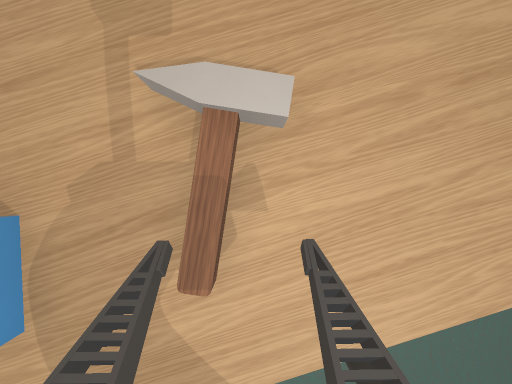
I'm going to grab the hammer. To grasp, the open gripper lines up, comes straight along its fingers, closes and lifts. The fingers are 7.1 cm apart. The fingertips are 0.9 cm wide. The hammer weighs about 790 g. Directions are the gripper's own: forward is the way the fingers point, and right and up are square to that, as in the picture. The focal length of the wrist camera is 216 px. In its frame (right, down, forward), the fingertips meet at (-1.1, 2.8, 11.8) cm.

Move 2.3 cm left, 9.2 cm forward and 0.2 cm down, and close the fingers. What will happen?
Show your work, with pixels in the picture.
Open fingertips: (173, 149) and (257, 149)
Their height above the table: 1.3 cm
Way in: clear.
The fingers overlap it by 1.9 cm from their tips.
Width at the pads: 3.0 cm
Once gripped, the pads press on it about 10° from head-on.
Weight: about 790 g
Center of mass: (228, 103)
That's more twist than the pads can resist.
Answer: It swings in the fingers, since they grip too far from its center of mass.

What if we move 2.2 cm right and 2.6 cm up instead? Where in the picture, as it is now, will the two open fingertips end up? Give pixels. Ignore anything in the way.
(203, 214) and (357, 213)

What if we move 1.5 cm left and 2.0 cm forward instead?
(154, 215) and (270, 214)

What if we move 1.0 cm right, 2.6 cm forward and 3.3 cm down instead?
(205, 236) and (302, 235)

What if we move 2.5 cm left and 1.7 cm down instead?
(136, 259) and (254, 258)
